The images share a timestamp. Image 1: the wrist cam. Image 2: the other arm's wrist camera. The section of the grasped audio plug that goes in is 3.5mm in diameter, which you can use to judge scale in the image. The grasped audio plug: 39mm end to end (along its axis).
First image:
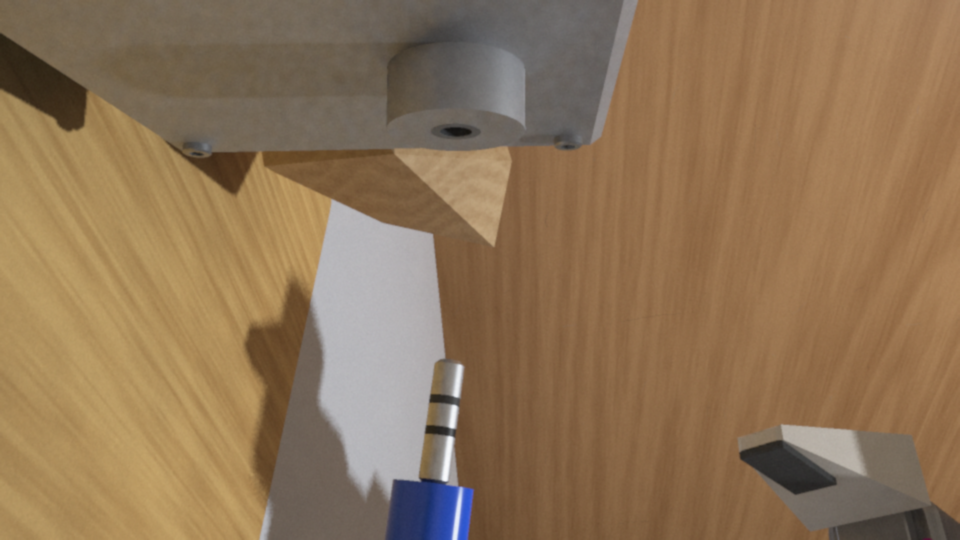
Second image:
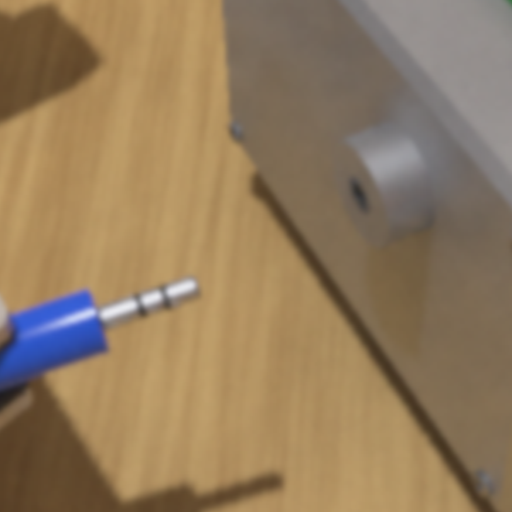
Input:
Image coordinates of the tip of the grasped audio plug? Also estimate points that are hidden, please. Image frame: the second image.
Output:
(198, 286)
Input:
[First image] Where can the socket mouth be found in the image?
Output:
(455, 131)
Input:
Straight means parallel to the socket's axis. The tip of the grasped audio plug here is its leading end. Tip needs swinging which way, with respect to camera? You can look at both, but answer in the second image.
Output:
Away from the camera.
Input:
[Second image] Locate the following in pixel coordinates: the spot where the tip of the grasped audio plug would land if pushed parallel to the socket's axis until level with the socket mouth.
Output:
(370, 213)
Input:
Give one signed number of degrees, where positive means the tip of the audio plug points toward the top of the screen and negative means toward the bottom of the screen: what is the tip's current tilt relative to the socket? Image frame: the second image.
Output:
-4
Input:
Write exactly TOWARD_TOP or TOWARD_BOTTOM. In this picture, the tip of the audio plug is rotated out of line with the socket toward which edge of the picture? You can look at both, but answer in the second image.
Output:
TOWARD_BOTTOM
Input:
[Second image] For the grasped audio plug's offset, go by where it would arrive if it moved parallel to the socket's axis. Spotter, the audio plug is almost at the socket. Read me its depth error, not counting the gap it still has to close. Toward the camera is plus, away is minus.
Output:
+1.1 mm
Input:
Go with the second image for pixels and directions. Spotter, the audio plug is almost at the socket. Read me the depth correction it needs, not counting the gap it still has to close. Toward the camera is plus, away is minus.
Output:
-1.1 mm
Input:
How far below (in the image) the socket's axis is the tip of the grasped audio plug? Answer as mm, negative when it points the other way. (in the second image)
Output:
2.9
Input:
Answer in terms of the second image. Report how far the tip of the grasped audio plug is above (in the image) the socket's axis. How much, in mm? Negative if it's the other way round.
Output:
-2.9
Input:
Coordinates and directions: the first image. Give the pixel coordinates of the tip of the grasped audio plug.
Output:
(450, 361)
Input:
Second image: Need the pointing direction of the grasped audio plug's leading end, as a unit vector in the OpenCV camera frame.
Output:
[0.94, -0.32, 0.10]
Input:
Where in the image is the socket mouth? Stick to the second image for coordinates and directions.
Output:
(359, 195)
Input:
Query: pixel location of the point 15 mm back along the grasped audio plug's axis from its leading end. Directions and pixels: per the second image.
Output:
(92, 322)
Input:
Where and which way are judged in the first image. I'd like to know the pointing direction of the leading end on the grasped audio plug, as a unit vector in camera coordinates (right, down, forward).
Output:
[0.12, -0.94, 0.31]
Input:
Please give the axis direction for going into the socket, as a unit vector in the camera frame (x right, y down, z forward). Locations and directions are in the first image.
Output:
[0.00, -0.99, 0.15]
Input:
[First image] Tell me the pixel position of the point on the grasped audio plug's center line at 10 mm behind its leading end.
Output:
(438, 448)
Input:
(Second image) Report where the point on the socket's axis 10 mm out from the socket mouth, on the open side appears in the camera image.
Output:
(297, 221)
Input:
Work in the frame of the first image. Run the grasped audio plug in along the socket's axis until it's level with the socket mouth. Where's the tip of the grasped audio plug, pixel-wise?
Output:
(451, 139)
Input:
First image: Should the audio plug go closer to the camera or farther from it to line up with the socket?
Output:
Closer
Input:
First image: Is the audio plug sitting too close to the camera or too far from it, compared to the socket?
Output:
Too far
